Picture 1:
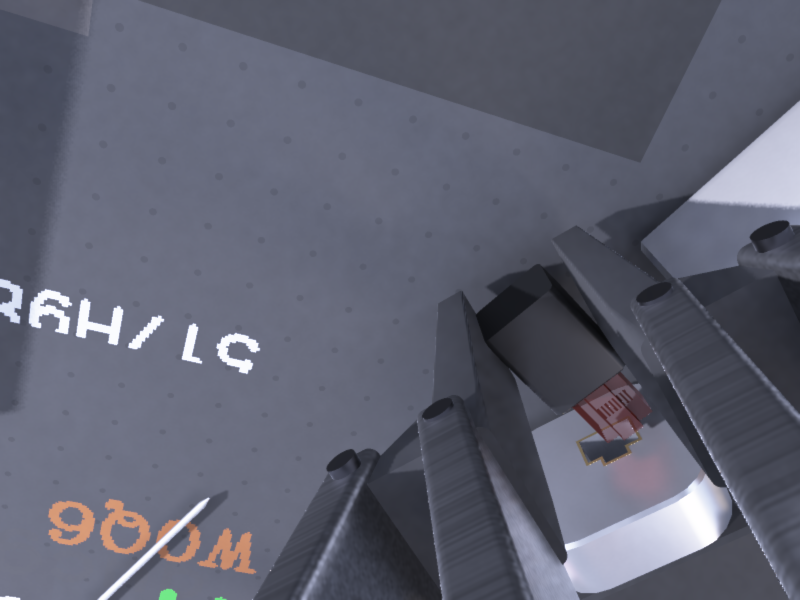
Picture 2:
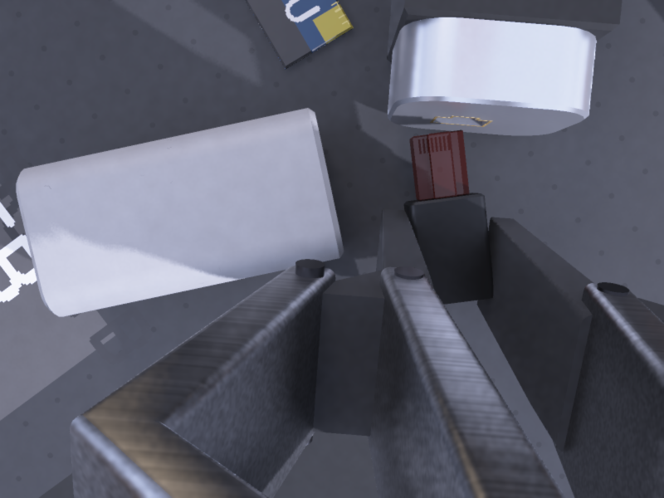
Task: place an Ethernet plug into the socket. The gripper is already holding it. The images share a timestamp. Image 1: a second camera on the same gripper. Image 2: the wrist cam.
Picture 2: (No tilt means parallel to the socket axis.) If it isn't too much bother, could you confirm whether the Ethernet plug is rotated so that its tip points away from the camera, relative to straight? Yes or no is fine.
No
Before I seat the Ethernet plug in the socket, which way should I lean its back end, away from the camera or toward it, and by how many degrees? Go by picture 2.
Toward the camera, by 6 degrees.
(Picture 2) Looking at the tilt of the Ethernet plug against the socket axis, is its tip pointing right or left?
Left
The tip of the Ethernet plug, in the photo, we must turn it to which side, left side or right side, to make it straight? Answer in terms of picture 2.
right
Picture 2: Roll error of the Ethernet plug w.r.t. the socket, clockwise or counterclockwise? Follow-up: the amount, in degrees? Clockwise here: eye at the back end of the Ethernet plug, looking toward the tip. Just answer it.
1° counterclockwise
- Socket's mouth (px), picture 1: x=608, y=440
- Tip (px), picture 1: x=625, y=419
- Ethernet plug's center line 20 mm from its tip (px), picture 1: x=570, y=362
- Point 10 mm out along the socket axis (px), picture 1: x=590, y=410
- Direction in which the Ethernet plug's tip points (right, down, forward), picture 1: [0.68, 0.64, 0.35]
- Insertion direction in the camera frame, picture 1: [0.51, 0.73, 0.45]
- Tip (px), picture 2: x=435, y=134
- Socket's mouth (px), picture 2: x=460, y=121
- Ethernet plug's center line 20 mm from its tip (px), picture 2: x=444, y=218
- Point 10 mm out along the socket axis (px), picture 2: x=456, y=164
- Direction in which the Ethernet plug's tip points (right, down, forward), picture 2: [-0.13, -0.98, -0.11]
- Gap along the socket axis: 3.4 mm
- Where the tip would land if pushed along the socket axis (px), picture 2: x=436, y=119
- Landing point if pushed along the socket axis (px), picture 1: x=631, y=429
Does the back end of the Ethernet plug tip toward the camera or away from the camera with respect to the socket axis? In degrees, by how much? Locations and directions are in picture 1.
4° away
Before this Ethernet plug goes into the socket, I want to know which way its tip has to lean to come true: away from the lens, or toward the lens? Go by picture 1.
Away from the lens
